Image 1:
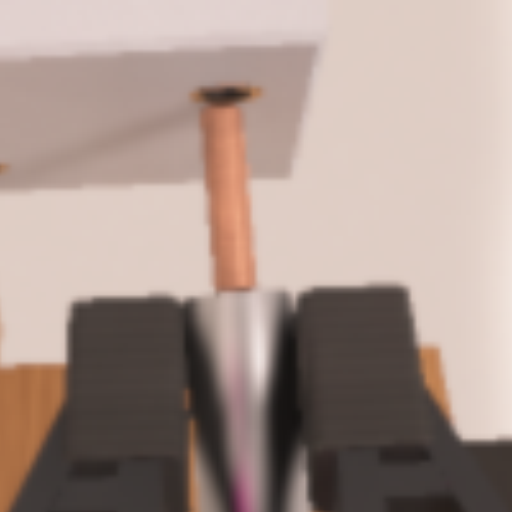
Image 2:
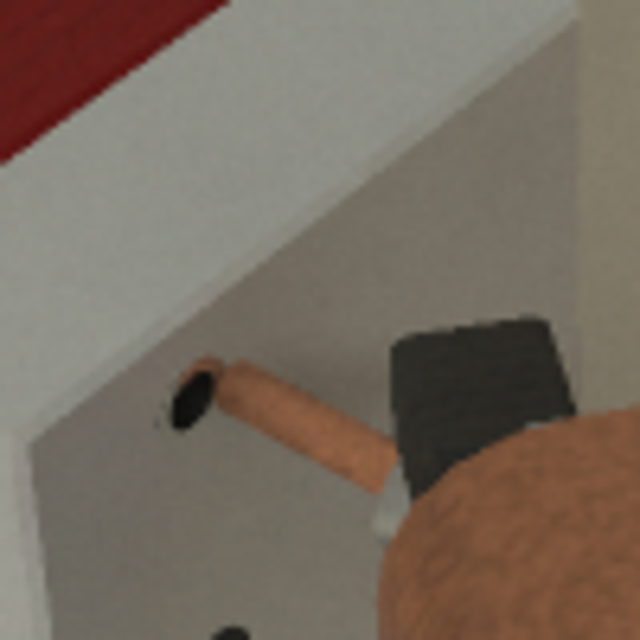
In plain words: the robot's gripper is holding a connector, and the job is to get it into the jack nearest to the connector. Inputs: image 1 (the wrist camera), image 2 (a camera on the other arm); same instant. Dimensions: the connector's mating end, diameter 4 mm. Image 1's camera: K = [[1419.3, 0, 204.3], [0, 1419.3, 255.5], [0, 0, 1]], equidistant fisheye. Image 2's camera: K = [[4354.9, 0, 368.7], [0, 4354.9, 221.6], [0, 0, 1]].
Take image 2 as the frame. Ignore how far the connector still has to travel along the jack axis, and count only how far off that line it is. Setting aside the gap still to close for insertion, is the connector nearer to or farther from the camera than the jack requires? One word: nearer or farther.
farther
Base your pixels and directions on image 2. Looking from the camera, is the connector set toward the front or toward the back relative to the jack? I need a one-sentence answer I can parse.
It is set toward the back.
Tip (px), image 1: [220, 105]
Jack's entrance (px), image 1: [226, 94]
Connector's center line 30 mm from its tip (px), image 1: [247, 427]
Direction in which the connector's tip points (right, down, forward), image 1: [-0.08, -0.99, 0.12]
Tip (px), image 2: [227, 382]
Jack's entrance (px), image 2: [192, 400]
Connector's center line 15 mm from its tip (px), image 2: [390, 469]
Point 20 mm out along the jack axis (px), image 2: [409, 530]
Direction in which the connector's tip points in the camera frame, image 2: [-0.76, -0.38, 0.53]
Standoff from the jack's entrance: 0 mm
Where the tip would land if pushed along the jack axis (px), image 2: [225, 380]
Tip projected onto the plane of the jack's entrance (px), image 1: [220, 103]
